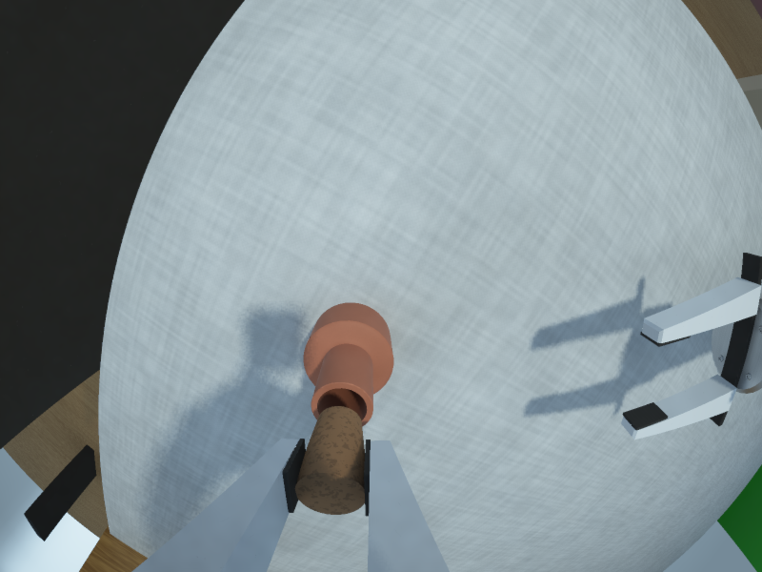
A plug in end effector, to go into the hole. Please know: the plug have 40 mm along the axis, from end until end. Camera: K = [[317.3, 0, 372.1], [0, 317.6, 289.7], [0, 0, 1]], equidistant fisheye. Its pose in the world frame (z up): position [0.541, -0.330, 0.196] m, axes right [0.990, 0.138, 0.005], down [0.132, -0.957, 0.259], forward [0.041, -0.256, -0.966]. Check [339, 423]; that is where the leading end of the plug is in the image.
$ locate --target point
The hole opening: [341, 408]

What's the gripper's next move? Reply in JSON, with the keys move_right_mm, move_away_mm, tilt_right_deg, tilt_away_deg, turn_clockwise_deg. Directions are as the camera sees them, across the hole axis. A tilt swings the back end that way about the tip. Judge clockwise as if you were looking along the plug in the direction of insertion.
{"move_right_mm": 0.1, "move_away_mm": -0.1, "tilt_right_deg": 0, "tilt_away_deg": 0, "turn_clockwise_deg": 0}
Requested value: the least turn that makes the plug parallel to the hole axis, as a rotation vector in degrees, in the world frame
[0, 0, 0]
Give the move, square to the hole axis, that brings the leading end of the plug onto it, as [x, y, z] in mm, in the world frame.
[0.1, 0.1, 0.0]
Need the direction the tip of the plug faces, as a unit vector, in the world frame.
[0.00, 0.00, -1.00]
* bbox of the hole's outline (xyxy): [317, 388, 366, 427]
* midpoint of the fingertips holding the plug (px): [336, 458]
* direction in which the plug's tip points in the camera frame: [-0.01, -0.26, 0.97]
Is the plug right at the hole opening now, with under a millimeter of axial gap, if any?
no
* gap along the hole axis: 10.8 mm
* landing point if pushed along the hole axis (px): [341, 408]
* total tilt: 0°
